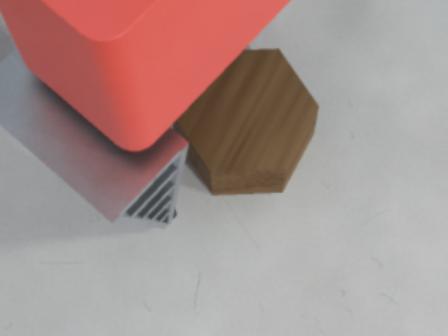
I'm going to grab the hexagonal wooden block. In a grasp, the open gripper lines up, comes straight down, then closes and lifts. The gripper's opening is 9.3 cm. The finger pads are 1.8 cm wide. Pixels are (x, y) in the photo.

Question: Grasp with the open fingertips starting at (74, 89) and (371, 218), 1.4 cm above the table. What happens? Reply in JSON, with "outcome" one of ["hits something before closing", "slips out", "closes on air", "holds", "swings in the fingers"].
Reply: {"outcome": "holds"}
